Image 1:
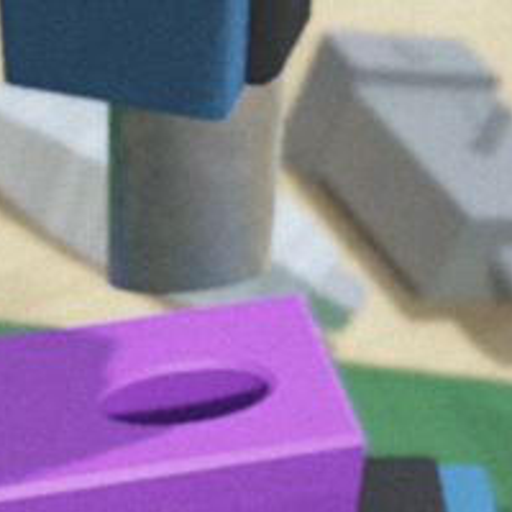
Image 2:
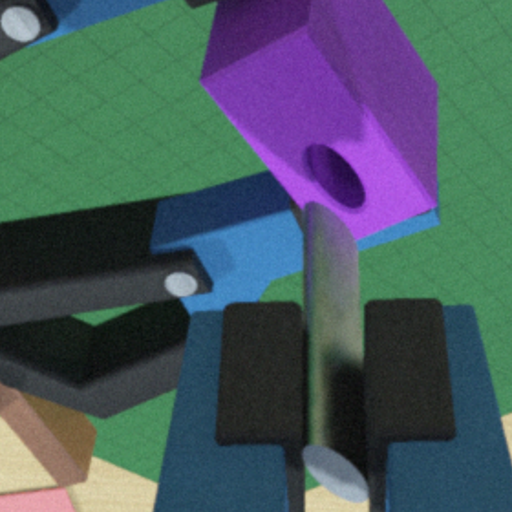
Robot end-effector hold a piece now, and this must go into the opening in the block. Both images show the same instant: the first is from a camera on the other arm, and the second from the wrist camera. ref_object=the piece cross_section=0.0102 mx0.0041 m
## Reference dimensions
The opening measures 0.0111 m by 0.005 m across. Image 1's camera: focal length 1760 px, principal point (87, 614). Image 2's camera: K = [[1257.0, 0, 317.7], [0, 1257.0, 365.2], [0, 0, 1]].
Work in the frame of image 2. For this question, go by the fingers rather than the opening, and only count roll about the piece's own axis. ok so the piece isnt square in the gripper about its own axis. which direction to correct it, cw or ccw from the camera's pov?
cw

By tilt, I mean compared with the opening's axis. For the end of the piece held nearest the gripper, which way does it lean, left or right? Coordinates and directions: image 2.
right

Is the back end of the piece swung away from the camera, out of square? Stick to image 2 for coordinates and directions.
No

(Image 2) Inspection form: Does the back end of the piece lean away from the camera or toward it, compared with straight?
The back end leans 2° toward the camera.

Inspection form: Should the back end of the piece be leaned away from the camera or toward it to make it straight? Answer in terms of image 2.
The back end should be leaned 2° away from the camera.
